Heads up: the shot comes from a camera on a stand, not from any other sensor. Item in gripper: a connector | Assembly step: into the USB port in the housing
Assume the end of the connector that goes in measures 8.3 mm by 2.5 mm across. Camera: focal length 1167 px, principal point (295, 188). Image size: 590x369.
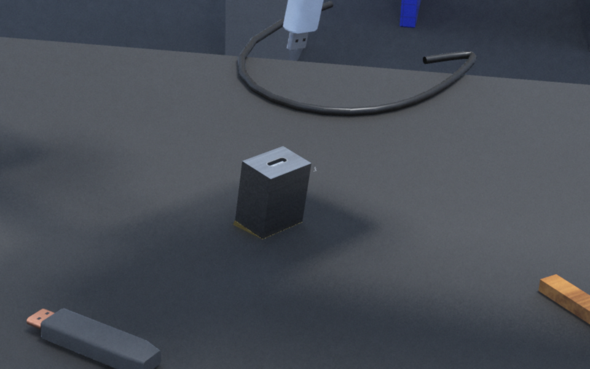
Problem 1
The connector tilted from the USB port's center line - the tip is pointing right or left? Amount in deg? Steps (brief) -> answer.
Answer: Tip at (296, 48)
10 mm back along its center line: (301, 20)
If it were straight, that would be at (299, 20)
The difference has a component of 1.8 px right
At about 2.97 px/mm, that's 1.8 / 2.97 = 0.6 mm
Its tail end leans asin(0.6 / 10) = 3° that way, so its tip points left
=> 3° left
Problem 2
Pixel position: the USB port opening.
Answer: (277, 162)
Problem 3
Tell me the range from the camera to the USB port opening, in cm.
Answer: 42.0 cm
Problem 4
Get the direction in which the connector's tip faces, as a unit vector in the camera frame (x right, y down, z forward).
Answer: [-0.19, 0.88, 0.43]
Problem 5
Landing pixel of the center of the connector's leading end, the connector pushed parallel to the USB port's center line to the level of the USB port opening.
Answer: (280, 161)
